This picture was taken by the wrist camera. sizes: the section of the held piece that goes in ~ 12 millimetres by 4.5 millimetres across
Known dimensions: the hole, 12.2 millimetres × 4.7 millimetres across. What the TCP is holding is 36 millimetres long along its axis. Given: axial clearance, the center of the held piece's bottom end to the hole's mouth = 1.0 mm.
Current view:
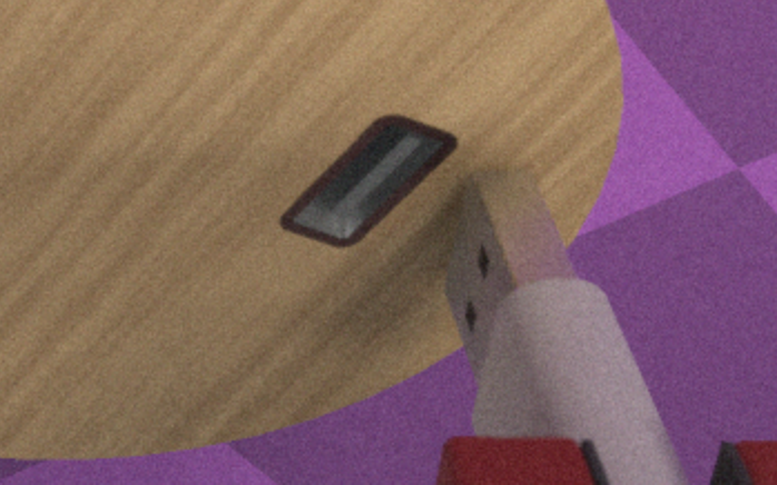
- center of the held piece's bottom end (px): x=486, y=230
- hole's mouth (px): x=366, y=182
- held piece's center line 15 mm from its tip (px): x=549, y=392
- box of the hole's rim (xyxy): [291, 122, 444, 239]
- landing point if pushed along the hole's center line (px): x=483, y=219
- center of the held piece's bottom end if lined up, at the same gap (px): x=369, y=194

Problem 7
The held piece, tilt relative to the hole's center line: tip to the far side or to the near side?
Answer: far side

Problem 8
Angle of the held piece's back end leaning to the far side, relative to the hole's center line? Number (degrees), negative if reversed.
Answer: -7

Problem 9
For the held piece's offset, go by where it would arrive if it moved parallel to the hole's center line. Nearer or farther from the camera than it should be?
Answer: farther

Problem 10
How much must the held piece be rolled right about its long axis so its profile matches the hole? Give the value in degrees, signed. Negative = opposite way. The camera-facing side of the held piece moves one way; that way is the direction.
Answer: 25

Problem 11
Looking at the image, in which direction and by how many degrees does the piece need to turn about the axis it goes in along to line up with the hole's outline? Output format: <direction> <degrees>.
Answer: clockwise 25

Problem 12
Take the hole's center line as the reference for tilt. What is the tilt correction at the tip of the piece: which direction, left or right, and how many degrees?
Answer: Right, 4°

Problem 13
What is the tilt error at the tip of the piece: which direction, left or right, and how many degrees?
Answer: Left, 4°

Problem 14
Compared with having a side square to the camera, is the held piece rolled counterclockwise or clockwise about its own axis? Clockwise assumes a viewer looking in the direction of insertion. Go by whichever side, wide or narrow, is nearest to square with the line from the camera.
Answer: clockwise
